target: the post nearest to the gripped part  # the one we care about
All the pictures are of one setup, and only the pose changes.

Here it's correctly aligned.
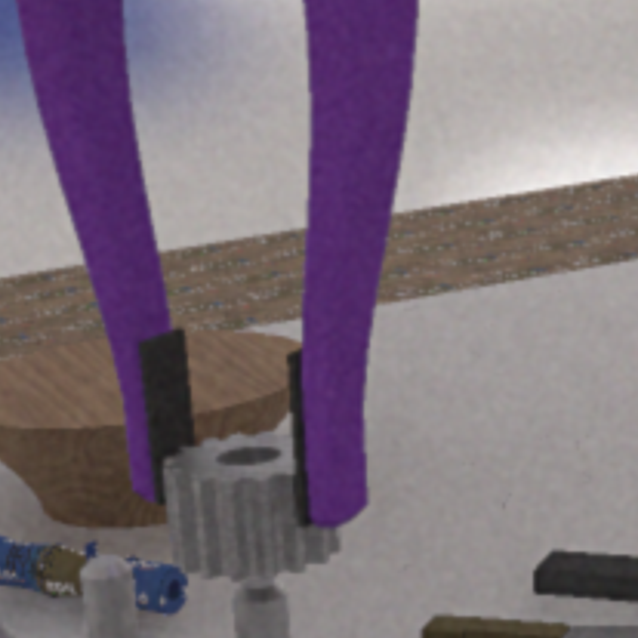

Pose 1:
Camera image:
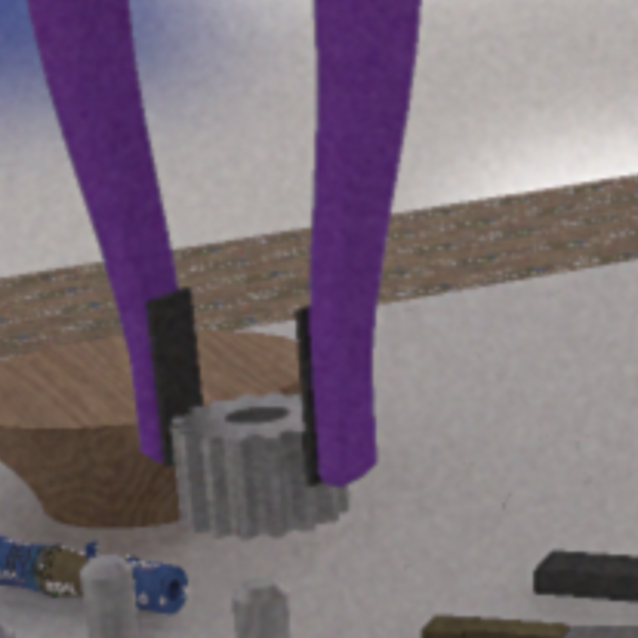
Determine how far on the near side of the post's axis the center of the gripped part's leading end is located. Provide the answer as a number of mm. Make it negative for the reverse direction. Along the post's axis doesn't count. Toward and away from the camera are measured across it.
-2.6
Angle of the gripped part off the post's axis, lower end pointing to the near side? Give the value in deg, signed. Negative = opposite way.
0
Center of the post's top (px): (258, 582)
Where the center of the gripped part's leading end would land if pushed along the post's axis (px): (270, 576)

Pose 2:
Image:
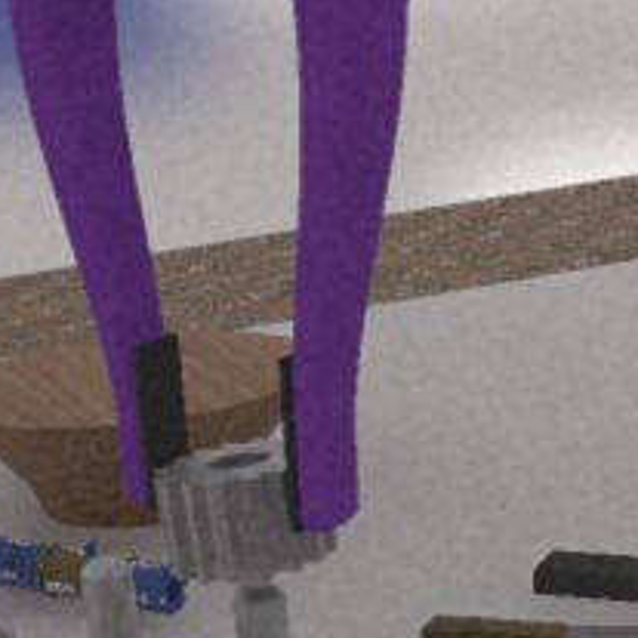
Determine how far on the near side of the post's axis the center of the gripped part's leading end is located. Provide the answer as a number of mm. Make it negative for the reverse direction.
1.9
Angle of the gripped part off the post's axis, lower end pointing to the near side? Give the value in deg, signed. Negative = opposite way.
3
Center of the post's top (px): (258, 582)
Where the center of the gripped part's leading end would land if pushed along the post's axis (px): (256, 586)

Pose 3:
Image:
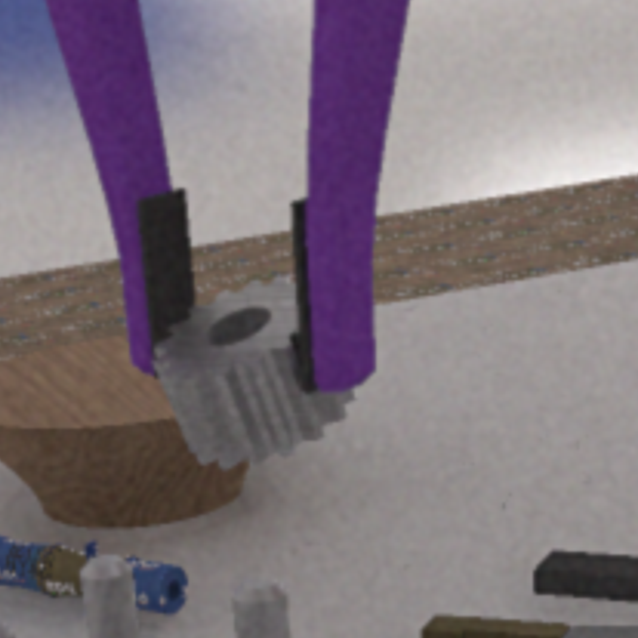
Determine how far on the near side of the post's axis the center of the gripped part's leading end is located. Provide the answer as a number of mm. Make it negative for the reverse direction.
2.2
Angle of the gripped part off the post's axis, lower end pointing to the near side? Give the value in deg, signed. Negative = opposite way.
-14
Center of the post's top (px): (258, 582)
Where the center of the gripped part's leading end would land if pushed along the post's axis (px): (284, 584)

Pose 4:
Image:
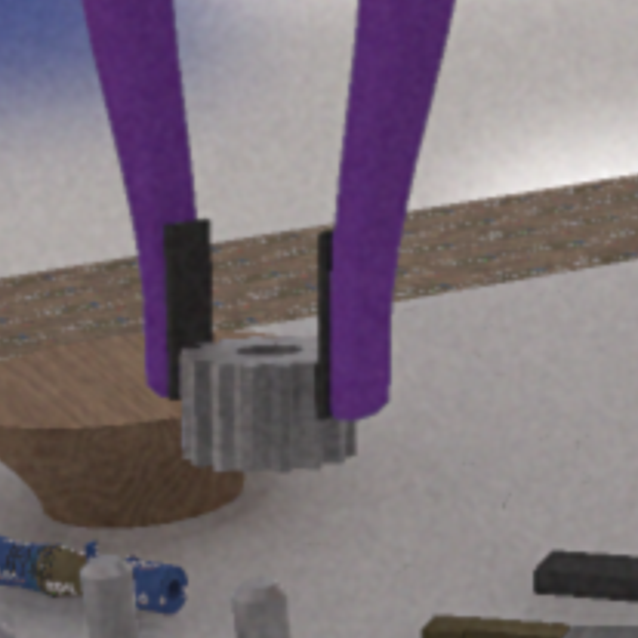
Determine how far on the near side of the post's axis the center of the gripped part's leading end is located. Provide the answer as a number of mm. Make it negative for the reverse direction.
0.3
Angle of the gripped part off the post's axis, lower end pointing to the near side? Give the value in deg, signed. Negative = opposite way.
3
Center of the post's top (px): (258, 582)
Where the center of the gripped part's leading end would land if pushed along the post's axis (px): (279, 581)

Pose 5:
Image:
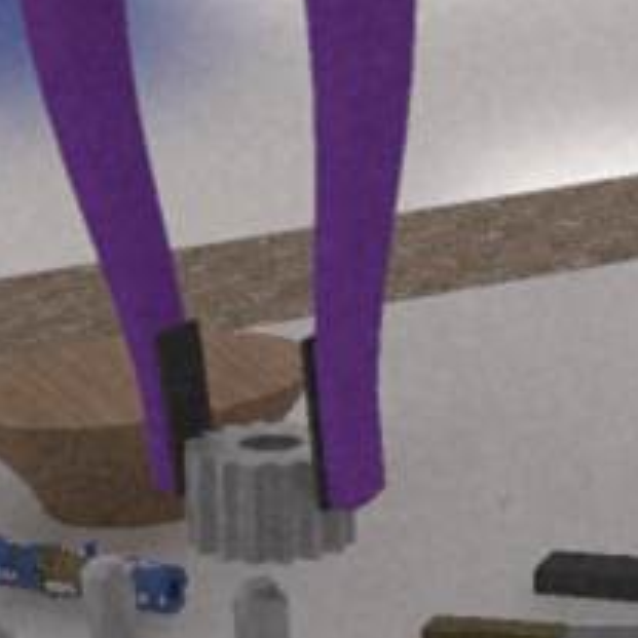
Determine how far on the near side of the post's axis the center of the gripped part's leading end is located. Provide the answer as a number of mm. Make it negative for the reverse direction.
-3.4
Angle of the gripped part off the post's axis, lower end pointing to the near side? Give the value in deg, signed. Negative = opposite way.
0
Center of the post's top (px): (258, 582)
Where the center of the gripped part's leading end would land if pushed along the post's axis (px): (274, 574)

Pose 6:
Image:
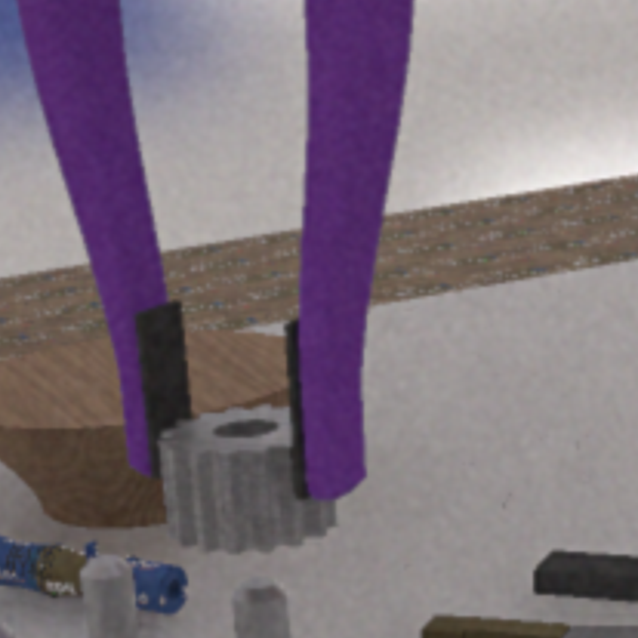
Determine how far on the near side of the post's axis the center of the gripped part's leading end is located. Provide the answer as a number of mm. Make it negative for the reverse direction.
0.3
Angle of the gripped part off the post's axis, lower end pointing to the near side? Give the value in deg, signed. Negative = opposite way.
0
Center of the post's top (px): (258, 582)
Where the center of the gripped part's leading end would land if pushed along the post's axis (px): (257, 583)
